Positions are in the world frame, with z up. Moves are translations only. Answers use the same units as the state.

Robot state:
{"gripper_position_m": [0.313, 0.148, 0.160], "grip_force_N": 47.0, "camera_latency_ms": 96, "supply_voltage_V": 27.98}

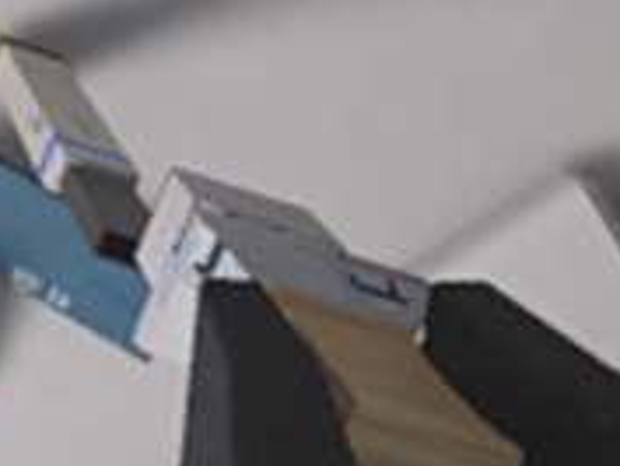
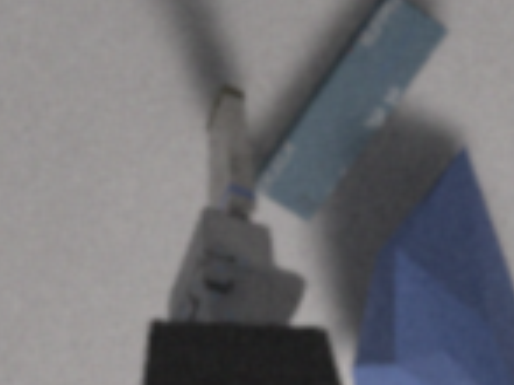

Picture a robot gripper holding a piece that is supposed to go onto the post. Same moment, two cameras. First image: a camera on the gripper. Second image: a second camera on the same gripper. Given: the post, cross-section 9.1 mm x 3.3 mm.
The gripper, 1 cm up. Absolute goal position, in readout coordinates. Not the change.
[0.313, 0.148, 0.170]

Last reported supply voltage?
27.98 V
